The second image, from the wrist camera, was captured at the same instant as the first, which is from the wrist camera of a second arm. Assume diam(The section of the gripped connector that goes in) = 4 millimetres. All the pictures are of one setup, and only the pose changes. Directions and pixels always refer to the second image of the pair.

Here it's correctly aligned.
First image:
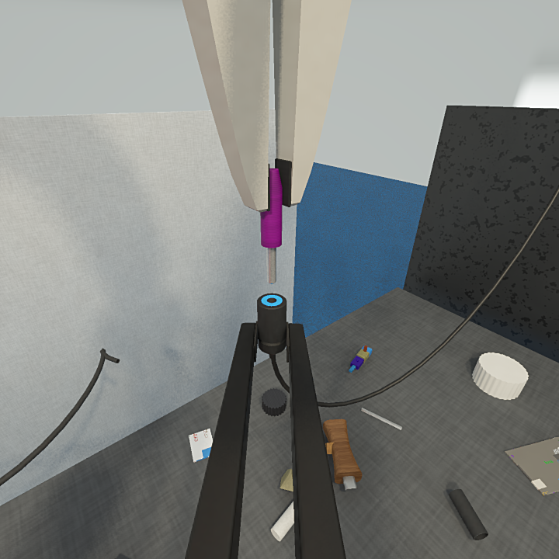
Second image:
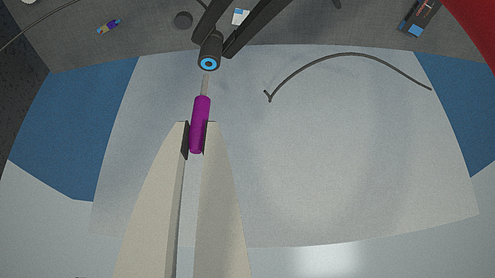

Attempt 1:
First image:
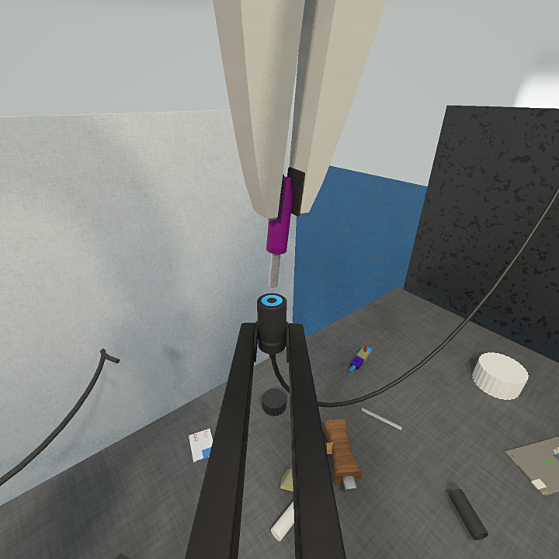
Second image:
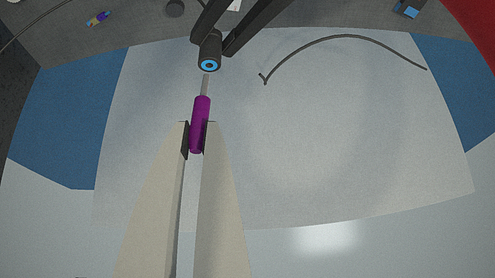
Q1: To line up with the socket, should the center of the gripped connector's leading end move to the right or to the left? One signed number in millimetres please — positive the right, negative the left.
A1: 1.0
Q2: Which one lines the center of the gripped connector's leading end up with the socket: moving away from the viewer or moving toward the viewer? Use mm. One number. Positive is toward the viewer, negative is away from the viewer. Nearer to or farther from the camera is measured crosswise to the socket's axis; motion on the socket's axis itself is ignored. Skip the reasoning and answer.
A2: 1.2
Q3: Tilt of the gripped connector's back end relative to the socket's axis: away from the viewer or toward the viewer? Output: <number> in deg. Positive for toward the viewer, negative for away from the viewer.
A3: 5
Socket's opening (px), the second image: (209, 65)
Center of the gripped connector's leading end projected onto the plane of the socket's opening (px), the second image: (207, 66)

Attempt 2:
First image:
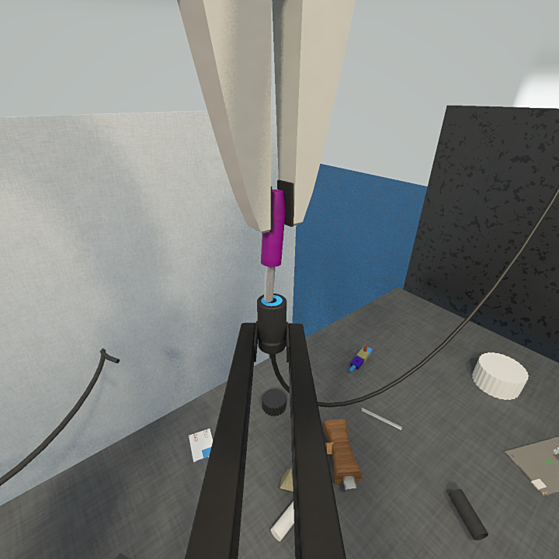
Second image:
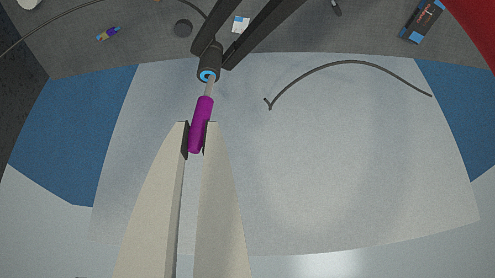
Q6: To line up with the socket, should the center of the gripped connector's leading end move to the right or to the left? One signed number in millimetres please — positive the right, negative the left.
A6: -2.4
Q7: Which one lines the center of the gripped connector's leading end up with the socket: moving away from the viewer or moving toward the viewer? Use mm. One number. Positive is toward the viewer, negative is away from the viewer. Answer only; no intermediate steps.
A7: -2.2
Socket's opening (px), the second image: (208, 76)
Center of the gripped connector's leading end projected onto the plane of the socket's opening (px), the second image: (212, 74)
